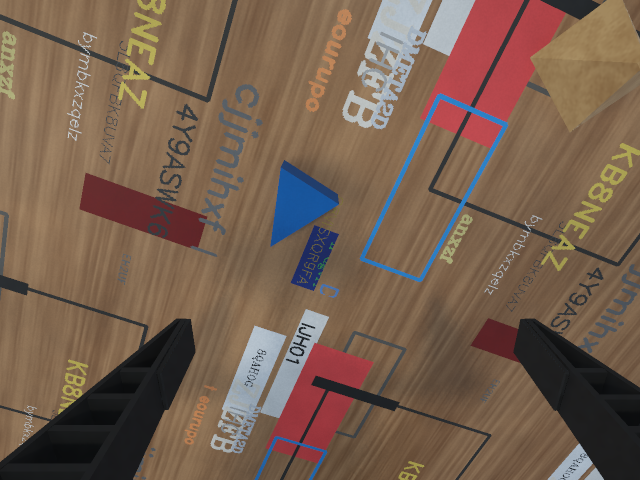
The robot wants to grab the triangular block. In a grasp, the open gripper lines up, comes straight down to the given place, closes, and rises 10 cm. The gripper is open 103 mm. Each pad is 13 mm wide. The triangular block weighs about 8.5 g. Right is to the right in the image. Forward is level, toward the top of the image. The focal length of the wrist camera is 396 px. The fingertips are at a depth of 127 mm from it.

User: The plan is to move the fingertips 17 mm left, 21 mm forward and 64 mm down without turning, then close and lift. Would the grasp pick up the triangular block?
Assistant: No

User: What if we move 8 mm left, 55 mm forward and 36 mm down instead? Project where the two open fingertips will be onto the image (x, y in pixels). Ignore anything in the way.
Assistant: (184, 142) and (476, 141)

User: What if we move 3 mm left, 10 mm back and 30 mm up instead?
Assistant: (152, 437) and (550, 438)

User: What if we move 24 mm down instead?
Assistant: (213, 297) and (487, 297)

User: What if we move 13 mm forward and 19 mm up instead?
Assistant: (165, 338) and (558, 338)
